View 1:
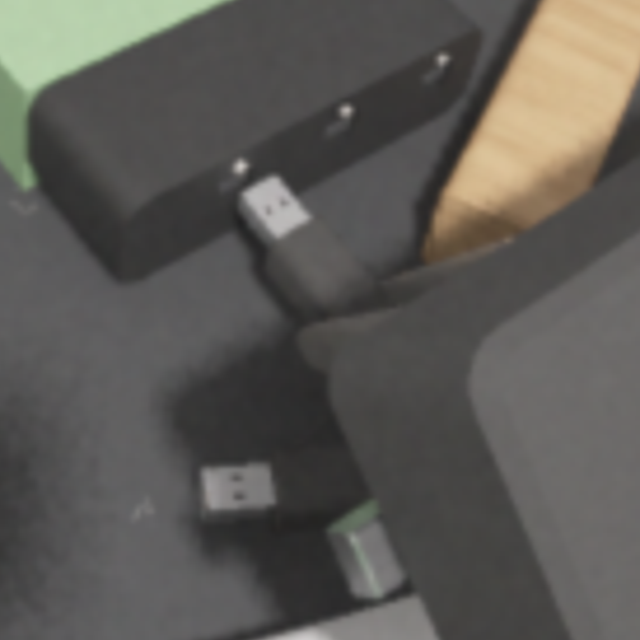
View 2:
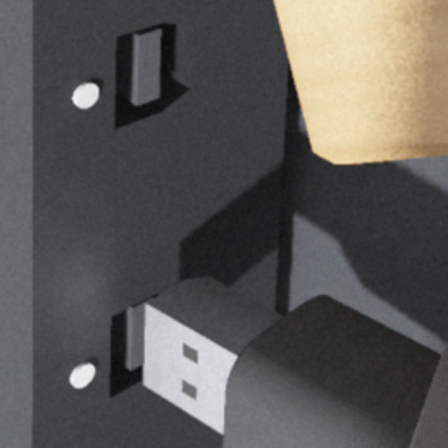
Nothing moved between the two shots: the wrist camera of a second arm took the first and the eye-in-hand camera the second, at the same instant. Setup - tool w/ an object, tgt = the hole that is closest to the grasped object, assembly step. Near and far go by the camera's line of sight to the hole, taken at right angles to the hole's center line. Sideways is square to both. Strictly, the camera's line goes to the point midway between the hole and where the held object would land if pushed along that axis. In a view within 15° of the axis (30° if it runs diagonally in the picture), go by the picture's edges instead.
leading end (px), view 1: (254, 194)
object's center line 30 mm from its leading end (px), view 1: (350, 313)
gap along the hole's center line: 3 mm
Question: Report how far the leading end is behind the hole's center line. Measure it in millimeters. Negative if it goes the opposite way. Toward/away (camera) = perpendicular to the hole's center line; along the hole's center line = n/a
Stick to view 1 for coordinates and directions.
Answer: 2
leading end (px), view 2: (175, 322)
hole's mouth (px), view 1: (235, 187)
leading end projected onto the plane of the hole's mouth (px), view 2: (157, 308)
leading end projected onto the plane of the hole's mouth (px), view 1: (245, 185)
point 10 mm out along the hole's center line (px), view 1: (267, 223)
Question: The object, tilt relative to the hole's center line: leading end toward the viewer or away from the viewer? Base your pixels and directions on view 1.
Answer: toward
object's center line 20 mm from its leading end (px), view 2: (350, 423)
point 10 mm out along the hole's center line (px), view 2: (218, 394)
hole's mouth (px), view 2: (147, 338)
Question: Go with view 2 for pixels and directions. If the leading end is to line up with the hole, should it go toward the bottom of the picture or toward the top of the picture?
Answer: down
